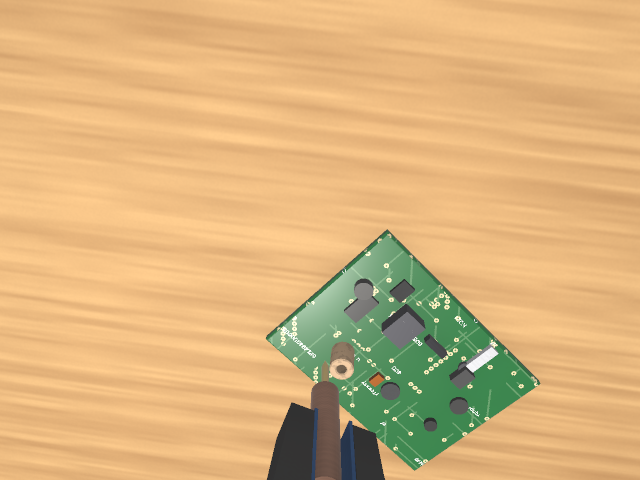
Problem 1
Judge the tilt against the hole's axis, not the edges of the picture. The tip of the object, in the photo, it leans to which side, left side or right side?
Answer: left
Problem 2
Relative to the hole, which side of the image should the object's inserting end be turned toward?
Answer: Right
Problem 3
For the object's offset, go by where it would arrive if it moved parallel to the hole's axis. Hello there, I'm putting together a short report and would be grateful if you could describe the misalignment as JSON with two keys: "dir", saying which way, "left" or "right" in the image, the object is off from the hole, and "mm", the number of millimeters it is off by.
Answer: {"dir": "left", "mm": 5.3}
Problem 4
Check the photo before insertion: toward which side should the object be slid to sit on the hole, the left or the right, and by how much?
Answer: The right, 5.3 mm
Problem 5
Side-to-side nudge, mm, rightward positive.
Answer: 5.3 mm
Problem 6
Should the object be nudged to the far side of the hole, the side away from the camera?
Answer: Yes
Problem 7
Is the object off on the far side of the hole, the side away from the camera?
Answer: No
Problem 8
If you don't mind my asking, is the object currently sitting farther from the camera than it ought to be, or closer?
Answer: closer
